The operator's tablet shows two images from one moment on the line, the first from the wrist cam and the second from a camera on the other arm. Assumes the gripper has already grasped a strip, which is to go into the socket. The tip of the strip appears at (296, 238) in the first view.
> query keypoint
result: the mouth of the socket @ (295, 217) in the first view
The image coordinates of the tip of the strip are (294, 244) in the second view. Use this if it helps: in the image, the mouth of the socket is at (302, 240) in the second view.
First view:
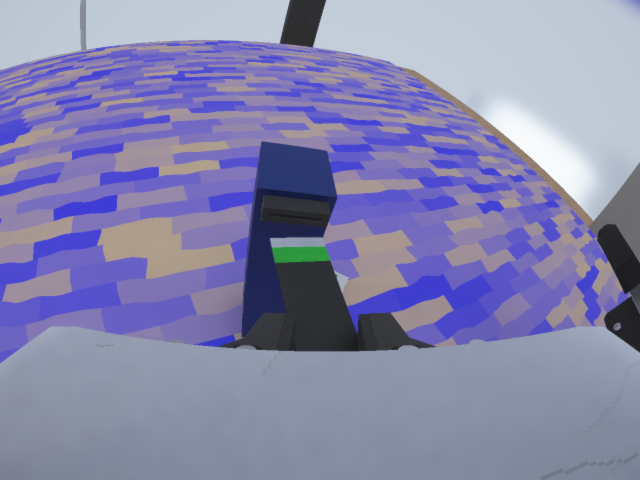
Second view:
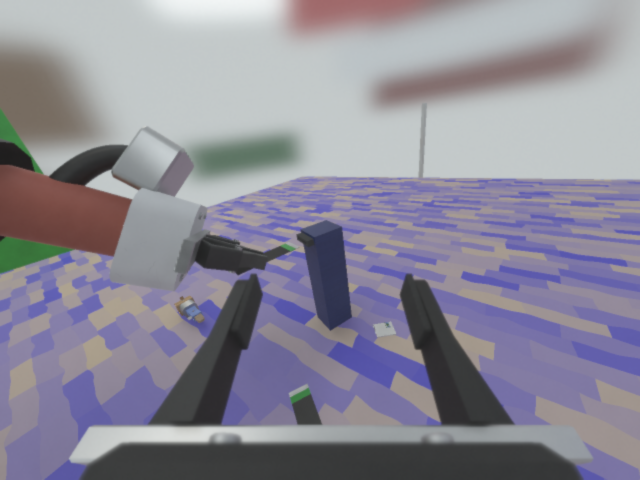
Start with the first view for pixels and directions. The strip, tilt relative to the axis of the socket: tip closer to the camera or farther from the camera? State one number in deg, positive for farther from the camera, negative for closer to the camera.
-0.5

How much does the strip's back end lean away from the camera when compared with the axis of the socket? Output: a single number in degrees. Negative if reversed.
0.5

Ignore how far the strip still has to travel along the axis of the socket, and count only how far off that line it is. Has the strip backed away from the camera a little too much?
Yes

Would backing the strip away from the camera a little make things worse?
Yes

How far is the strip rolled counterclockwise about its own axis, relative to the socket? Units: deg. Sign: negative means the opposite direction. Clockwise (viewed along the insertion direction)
-1.1

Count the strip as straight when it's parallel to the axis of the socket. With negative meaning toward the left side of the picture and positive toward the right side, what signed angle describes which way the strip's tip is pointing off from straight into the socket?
-9.1°

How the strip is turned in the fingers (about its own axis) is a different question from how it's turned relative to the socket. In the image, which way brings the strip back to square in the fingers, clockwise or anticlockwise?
anticlockwise

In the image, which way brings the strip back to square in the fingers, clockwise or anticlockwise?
anticlockwise
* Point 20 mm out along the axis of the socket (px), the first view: (299, 264)
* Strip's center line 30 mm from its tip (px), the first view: (320, 320)
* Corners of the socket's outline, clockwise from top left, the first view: (269, 213), (321, 219), (321, 221), (269, 216)
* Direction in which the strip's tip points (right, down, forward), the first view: [-0.27, -0.72, 0.63]
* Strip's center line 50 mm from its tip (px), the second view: (243, 267)
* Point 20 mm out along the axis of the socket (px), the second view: (282, 248)
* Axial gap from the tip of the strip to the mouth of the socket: 9 mm
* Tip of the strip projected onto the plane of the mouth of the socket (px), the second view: (302, 241)
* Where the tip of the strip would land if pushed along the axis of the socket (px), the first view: (295, 219)

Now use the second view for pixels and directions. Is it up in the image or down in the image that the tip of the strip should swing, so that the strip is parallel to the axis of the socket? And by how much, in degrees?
Down, 2.5 degrees

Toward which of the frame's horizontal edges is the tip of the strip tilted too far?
Toward the top edge
